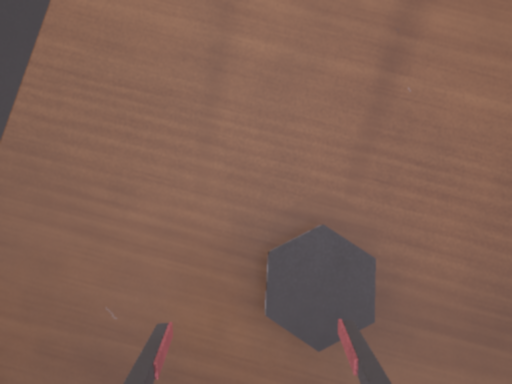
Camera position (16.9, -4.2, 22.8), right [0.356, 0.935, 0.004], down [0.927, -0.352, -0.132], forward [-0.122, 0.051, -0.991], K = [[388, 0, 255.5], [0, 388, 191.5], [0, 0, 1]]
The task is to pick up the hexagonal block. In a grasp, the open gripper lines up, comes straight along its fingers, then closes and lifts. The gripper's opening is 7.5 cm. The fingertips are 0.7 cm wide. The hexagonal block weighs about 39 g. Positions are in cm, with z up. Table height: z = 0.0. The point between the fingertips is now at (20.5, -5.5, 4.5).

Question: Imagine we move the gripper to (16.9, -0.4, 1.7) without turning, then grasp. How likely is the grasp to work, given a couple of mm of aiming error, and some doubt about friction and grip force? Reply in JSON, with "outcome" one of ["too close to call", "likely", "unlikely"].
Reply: {"outcome": "unlikely"}

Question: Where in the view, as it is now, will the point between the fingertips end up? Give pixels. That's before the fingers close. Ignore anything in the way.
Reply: (319, 217)

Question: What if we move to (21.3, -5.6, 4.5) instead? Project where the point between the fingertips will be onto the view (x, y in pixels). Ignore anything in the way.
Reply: (261, 346)

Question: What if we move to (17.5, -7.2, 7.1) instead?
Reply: (190, 283)
